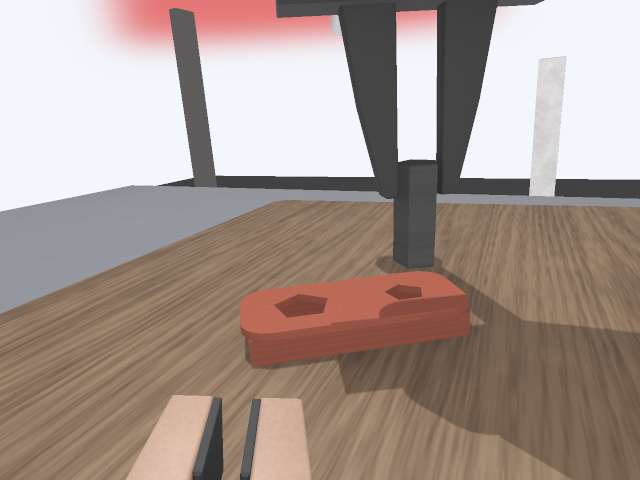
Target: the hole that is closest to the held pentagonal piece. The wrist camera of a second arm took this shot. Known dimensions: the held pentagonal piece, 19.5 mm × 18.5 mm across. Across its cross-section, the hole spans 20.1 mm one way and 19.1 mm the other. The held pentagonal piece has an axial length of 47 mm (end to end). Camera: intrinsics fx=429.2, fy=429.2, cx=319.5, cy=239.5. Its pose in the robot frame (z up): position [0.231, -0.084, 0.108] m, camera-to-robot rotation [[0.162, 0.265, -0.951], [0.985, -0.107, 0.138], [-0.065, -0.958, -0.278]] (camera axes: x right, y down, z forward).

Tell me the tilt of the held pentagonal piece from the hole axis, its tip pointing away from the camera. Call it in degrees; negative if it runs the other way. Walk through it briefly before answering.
If it were straight, the held pentagonal piece would be seen about 71° from end-on
It's seen about 68° from end-on
Its upper end leans 71 - 68 = 3° closer to the camera, so its tip points farther from the camera
=> 3
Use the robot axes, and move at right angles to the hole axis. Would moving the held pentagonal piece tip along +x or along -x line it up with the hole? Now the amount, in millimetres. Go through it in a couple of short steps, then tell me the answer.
Move right ≈ -5.1 mm, along [0.35, 0.94, 0.00]
Move farther from the camera ≈ 16.4 mm, along [-0.94, 0.35, 0.00]
x: -5.1 × 0.35 + 16.4 × -0.94 = -17.2 mm
=> 17.2 mm -x
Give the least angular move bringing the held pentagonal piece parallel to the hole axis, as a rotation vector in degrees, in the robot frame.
[1, -3, 0]
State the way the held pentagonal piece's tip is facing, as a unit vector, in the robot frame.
[-0.05, -0.01, -1.00]
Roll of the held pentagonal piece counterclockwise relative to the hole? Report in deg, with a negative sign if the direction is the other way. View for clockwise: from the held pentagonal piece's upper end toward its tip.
-4
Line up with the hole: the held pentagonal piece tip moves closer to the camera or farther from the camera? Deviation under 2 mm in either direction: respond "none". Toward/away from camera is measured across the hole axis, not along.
Farther
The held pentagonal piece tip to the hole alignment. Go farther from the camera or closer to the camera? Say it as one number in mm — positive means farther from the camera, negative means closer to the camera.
16.4
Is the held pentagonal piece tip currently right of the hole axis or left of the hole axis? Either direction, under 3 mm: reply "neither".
Right
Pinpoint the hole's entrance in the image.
(404, 291)
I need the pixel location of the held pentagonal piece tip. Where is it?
(415, 261)
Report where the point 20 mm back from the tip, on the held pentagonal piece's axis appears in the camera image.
(416, 220)
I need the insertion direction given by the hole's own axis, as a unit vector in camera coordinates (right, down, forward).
[0.07, 0.96, 0.28]
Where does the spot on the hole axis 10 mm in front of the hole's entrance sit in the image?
(404, 273)
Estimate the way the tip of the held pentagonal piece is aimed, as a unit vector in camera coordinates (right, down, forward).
[0.05, 0.95, 0.32]
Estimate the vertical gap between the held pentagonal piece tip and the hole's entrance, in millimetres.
22.5
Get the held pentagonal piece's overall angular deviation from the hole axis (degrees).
3
